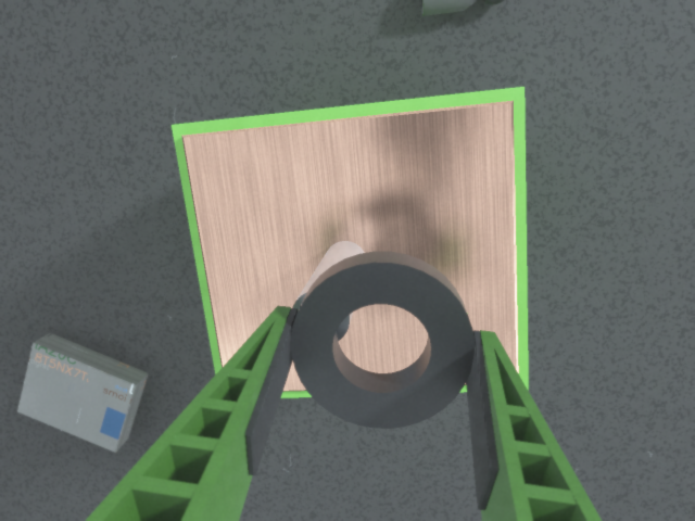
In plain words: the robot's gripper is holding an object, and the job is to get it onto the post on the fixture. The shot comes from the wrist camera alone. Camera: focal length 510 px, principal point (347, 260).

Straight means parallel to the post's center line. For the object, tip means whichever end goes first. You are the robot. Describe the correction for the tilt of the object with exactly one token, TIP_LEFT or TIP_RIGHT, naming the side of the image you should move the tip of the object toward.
TIP_RIGHT
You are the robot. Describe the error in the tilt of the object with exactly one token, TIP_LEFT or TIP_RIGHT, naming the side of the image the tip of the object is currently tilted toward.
TIP_LEFT
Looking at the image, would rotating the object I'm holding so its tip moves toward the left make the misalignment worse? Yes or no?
Yes
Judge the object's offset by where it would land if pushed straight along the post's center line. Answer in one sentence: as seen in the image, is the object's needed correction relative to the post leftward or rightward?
Its needed correction is leftward.
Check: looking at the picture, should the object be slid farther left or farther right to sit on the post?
Farther left
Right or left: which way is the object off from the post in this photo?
It's off to the right.
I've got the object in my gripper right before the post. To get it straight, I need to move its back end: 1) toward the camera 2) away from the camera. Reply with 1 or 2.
1
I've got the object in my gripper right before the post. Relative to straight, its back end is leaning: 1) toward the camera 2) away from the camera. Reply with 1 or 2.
2
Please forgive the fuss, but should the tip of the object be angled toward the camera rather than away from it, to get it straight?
No
